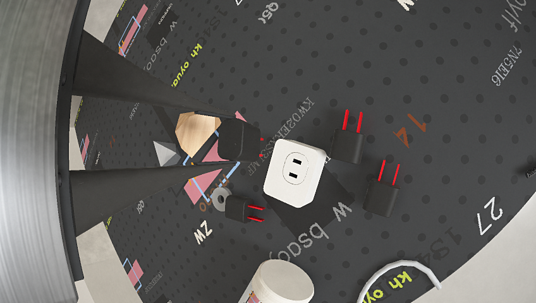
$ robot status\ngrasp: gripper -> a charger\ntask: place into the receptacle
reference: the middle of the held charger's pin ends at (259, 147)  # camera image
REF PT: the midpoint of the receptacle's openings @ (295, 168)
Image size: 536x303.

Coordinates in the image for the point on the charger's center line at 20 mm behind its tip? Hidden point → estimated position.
(247, 143)
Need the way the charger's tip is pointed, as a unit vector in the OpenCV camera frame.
[0.41, 0.12, 0.90]
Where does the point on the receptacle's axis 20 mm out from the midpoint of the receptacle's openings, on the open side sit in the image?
(284, 170)
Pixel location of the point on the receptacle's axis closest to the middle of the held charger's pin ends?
(277, 171)
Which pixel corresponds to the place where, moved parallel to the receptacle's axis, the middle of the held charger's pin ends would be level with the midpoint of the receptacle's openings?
(278, 148)
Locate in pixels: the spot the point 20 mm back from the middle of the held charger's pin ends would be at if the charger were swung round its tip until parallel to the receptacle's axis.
(244, 147)
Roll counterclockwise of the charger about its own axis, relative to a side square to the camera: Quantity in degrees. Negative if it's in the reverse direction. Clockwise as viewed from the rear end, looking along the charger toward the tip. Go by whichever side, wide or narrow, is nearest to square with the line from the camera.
15
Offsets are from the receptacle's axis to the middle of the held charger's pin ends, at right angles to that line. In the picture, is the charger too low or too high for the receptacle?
It's too high in the picture.
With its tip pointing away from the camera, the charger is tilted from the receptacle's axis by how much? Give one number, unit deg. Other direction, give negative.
7
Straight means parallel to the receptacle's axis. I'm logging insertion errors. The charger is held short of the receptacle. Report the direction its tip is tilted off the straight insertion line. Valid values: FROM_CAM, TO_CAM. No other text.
FROM_CAM
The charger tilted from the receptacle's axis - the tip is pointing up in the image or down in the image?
down
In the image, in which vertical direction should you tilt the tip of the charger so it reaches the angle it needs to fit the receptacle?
Up
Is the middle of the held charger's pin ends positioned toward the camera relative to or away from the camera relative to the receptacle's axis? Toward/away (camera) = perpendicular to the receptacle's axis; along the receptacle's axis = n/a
away
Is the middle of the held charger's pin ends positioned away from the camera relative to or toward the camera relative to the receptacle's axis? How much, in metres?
away, 0.0150 m
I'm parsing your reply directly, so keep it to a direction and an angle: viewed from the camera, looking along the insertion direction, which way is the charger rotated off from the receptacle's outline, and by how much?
counterclockwise 17°
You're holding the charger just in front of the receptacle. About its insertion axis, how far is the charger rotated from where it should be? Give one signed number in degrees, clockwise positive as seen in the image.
-17°
